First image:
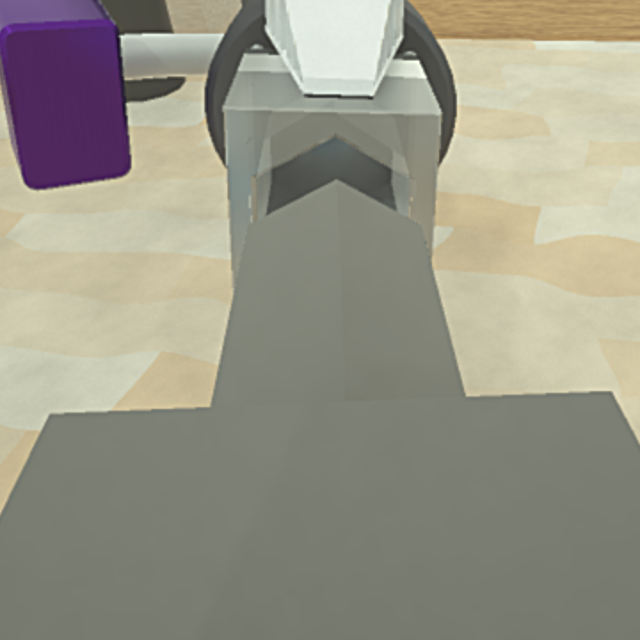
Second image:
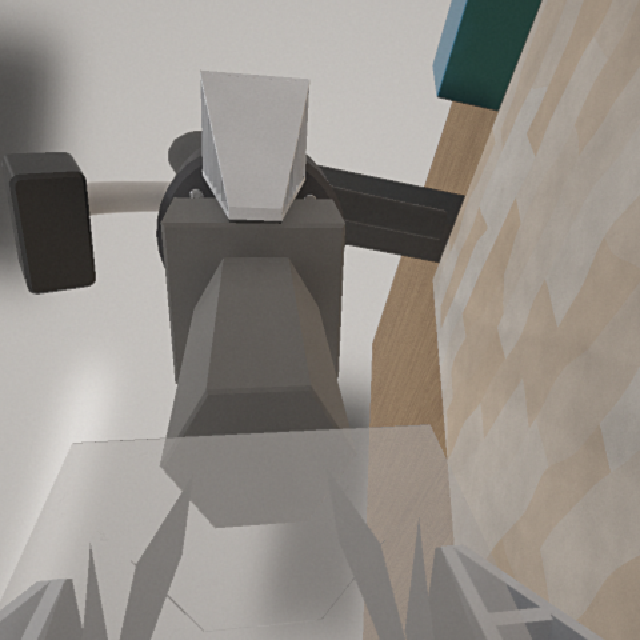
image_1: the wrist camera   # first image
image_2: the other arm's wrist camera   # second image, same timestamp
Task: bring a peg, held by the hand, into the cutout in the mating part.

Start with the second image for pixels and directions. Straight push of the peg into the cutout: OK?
Yes. It's lined up and straight, so guide it straight in.
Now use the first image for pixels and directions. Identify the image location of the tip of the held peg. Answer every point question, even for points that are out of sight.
(335, 267)
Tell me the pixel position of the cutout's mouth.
(334, 220)
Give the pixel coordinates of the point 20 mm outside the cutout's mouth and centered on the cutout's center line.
(335, 265)
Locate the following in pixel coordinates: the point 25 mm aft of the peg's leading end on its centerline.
(337, 343)
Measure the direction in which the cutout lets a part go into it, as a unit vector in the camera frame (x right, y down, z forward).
[-0.17, -0.41, 0.89]
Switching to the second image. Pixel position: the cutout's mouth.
(262, 548)
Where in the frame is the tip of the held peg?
(260, 462)
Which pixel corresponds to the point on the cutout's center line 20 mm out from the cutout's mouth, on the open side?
(260, 463)
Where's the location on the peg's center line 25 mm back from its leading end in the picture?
(259, 390)
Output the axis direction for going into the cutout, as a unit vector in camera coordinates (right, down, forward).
[0.15, 0.42, -0.90]
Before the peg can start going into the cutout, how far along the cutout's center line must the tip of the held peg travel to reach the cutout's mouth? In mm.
20 mm
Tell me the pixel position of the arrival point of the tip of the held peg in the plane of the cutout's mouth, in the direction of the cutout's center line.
(262, 548)
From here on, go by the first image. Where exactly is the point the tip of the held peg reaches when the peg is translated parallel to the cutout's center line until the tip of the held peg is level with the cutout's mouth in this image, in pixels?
(334, 220)
